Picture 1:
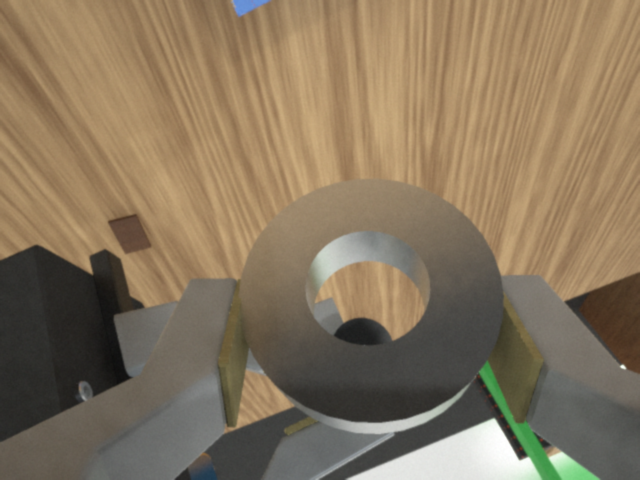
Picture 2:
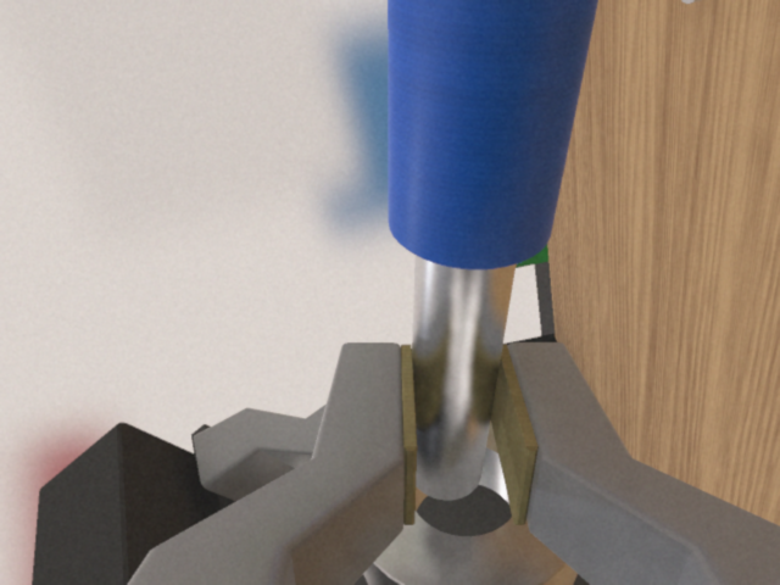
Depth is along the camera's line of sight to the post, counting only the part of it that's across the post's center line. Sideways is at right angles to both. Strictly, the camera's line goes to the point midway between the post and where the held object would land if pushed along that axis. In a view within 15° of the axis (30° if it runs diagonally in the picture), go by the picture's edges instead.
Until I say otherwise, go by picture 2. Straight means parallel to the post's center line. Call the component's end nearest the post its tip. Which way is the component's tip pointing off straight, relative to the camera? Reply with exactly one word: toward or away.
away

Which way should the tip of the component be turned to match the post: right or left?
Right

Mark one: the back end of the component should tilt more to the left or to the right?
left

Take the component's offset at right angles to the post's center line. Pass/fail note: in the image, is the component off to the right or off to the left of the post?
Off to the right

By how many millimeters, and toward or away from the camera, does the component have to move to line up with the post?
3 mm toward the camera.

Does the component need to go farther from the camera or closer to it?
Closer to the camera, by 3 mm.

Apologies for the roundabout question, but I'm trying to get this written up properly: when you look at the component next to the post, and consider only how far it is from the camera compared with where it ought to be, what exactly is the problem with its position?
It's too far from the camera
